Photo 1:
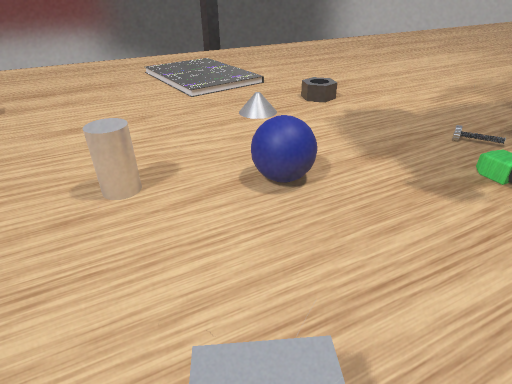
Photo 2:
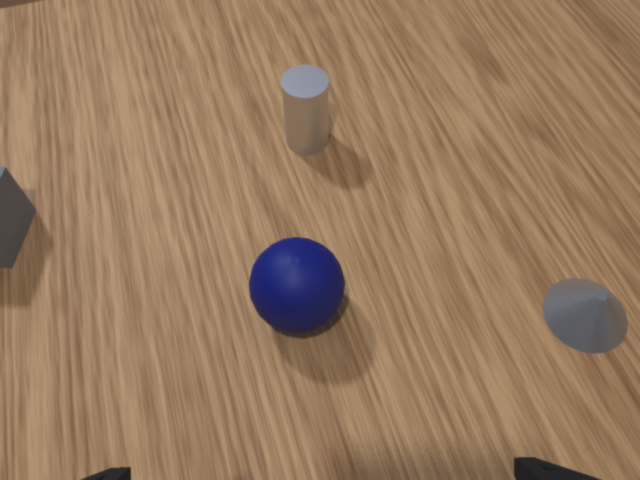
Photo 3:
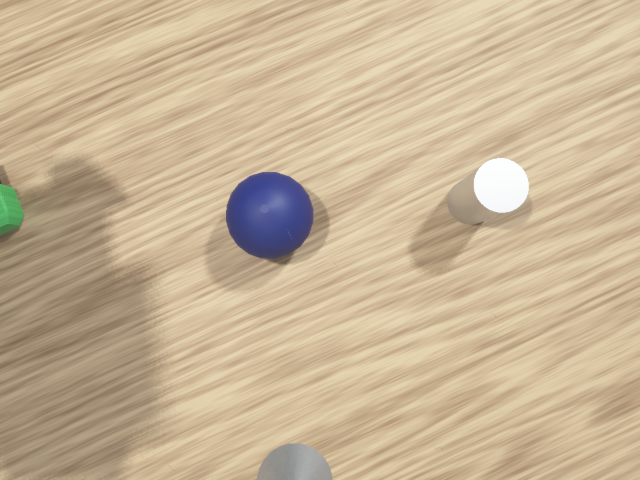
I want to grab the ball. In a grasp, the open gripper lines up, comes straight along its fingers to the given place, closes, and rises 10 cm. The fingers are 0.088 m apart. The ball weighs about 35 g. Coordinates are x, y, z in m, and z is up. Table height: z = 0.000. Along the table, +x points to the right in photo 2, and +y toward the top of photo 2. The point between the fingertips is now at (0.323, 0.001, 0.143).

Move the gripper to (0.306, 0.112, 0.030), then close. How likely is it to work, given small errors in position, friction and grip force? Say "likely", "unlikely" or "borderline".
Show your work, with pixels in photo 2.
Open fingertips: (200, 282) and (378, 278)
Their height above the table: 0.030 m
Way in: clear.
The fingers overlap it by 0.019 m from their tips.
Width at the pads: 0.046 m
Once gripped, the pads press on it about 15° from head-on.
Weight: about 35 g
Center of mass: (297, 285)
The pads can hold that.
Answer: likely

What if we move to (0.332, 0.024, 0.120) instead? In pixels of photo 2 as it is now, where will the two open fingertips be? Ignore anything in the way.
(199, 405) and (508, 397)
